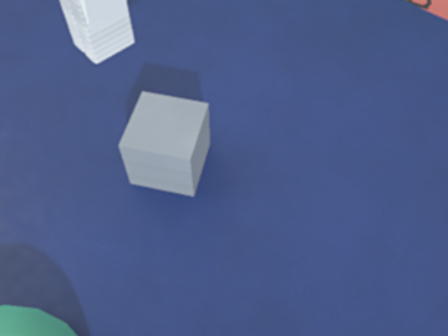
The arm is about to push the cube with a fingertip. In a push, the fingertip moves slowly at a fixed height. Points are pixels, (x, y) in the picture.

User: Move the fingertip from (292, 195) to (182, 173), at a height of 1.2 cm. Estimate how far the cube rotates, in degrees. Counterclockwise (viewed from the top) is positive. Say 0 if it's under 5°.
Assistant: -33
